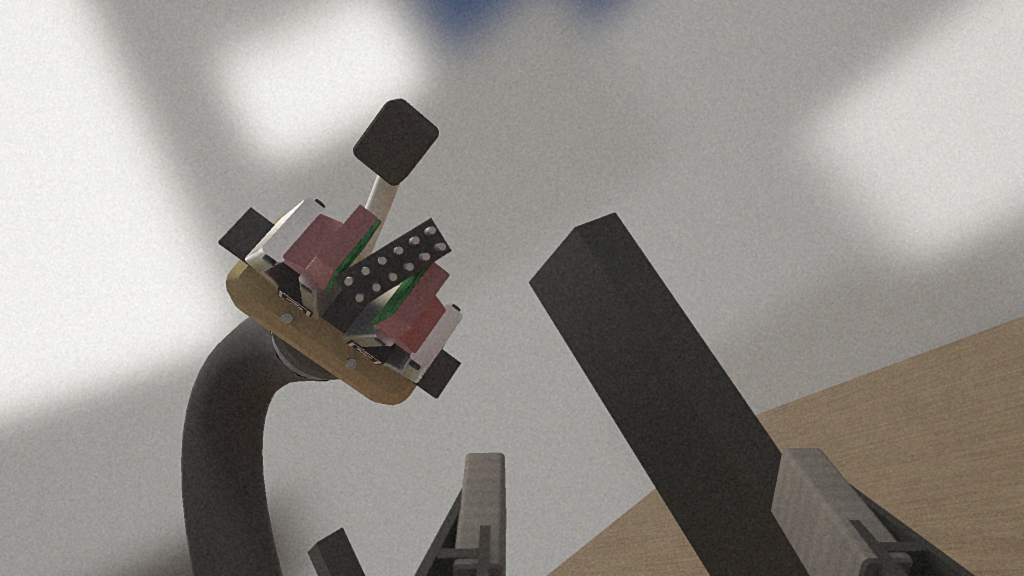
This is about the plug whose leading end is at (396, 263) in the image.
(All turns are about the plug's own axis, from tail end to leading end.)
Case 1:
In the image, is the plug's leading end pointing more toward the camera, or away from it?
toward

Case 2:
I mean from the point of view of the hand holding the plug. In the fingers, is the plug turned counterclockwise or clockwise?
counterclockwise

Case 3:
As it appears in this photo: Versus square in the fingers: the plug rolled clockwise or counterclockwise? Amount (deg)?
19.6° clockwise

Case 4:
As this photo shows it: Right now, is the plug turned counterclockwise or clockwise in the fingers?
clockwise
